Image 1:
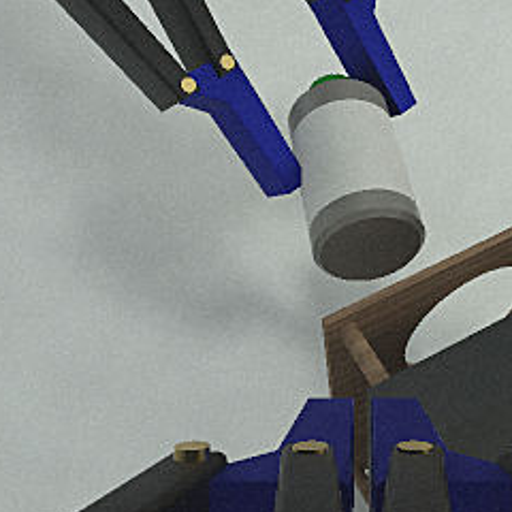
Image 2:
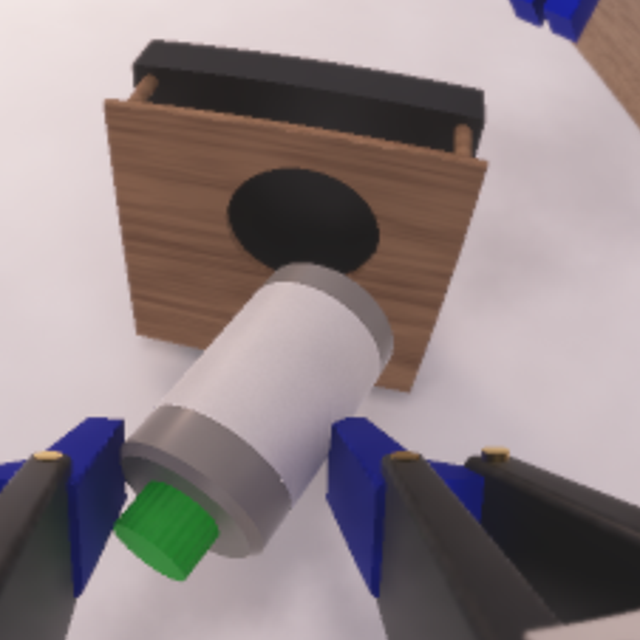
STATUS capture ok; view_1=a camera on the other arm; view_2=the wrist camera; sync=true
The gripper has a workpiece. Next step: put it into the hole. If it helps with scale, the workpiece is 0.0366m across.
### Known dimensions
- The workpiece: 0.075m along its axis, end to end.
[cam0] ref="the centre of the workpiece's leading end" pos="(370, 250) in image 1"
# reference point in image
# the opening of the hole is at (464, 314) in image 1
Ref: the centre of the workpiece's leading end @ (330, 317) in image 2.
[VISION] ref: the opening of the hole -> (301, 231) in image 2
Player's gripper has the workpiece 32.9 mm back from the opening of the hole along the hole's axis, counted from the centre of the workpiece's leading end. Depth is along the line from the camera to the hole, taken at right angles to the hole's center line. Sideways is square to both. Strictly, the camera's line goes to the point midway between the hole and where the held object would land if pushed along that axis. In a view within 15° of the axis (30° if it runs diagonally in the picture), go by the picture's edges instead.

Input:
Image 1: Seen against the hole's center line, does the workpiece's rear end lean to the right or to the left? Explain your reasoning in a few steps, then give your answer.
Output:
Leading end at (370, 250)
50 mm back along its center line: (343, 139)
If it were straight, that would be at (299, 152)
The difference has a component of 42.5 px to the right
At about 2.84 px/mm, that's 42.5 / 2.84 = 15.0 mm
Its rear end leans asin(15.0 / 50) = 17° that way, so its leading end points to the left
Final answer: right
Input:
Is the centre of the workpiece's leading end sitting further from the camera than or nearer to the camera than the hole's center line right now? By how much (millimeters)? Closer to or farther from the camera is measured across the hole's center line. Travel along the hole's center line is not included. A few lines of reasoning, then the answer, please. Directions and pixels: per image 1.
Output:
Image 1: leading end at (370, 250), hole at (464, 314)
Image 2: leading end at (330, 317), hole at (301, 231)
Let g be the gap along the axis, d the offset away from image 1's camera, and s the offset to the right in image 1
s ≈ -11.4 mm
In image 1 it looks 33.5 mm out along the axis: 0.91 g - 0.41 d - 0.01 s = 33.5
In image 2 it looks 18.8 mm out along the axis: 0.68 g + 0.71 d - 0.19 s = 18.8
Solving: g = 33.0 mm, d = -8.2 mm
Final answer: nearer, 8.2 mm
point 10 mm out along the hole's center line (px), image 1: (446, 290)
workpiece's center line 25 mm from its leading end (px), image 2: (280, 385)
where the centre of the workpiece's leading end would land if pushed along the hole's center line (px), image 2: (348, 231)
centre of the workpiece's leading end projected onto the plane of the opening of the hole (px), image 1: (426, 327)
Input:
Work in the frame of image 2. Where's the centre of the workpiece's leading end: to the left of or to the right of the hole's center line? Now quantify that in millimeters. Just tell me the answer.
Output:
right, 13.3 mm
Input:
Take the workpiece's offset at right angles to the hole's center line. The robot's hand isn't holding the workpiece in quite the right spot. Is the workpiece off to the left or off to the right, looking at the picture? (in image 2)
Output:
It's off to the right.
